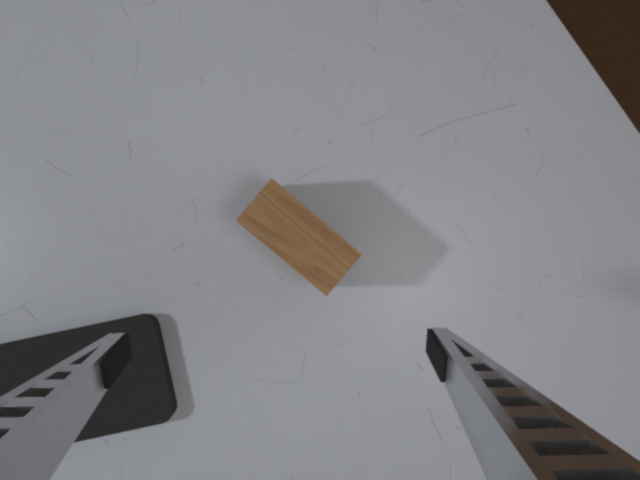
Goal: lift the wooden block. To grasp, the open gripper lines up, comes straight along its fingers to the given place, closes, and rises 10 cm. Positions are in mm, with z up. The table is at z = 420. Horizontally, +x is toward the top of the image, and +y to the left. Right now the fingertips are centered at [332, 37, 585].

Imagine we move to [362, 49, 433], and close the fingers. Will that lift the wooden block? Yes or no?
No

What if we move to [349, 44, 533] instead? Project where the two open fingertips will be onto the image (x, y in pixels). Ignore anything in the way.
[163, 274] and [377, 271]

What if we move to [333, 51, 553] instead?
[128, 320] and [369, 316]

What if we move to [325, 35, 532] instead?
[185, 329] and [398, 325]
